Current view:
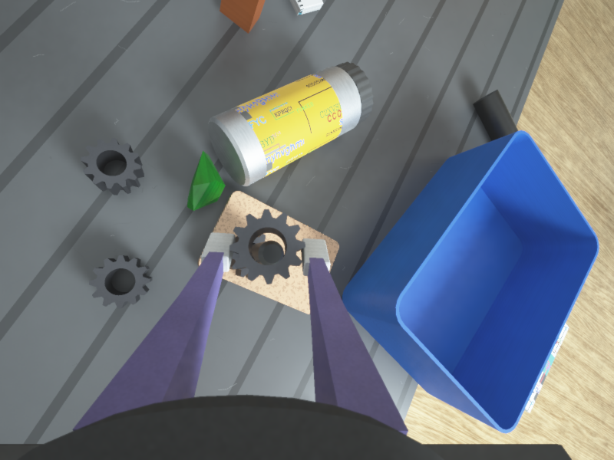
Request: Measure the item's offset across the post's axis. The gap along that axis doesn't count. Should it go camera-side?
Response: No.
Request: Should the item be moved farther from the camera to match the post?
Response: Yes
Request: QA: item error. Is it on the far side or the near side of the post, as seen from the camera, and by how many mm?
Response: Near side, 5 mm
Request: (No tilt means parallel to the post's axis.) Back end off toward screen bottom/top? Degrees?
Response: Toward screen top, 3°
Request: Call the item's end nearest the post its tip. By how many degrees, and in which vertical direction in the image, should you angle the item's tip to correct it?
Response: 3° up
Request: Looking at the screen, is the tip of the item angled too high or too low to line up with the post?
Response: Too low
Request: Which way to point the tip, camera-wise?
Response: Toward the camera.
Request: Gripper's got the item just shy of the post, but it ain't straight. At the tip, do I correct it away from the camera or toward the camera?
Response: Toward
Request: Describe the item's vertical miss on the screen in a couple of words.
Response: Too far up
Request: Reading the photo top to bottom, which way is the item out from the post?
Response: Toward the top
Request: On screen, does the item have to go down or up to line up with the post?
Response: Down
